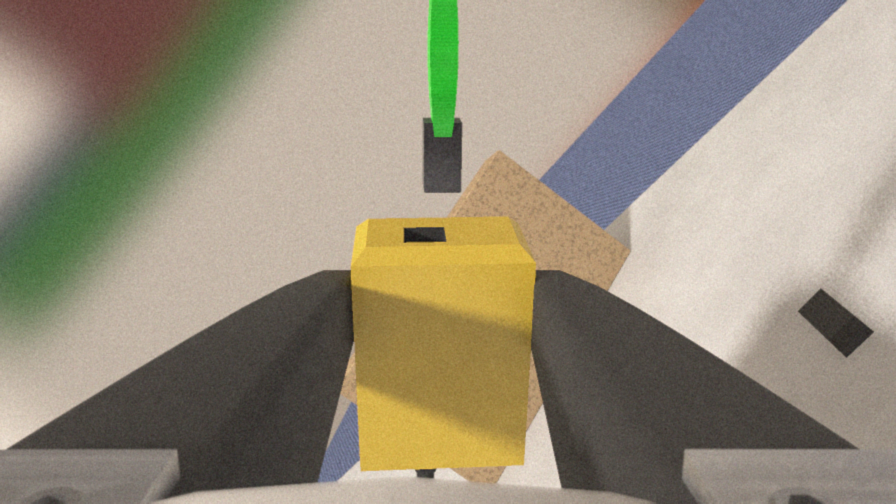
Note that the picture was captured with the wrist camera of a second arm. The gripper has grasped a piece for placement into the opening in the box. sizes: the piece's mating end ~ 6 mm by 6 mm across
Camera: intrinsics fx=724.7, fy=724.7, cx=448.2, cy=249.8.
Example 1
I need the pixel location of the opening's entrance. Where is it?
x=424, y=234
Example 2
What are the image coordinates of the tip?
x=441, y=188
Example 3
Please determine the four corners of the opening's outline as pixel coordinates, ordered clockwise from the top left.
x=403, y=227, x=443, y=227, x=446, y=241, x=404, y=242
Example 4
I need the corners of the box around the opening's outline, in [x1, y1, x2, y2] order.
[403, 227, 446, 242]
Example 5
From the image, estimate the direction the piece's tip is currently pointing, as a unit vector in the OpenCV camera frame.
[-0.01, 0.95, 0.32]
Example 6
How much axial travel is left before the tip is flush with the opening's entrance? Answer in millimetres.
8.2 mm
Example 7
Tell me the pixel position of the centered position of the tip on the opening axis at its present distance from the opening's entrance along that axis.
x=424, y=188
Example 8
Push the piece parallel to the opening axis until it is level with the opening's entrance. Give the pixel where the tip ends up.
x=441, y=234
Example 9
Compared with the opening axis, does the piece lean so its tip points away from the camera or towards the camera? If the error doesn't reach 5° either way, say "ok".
ok
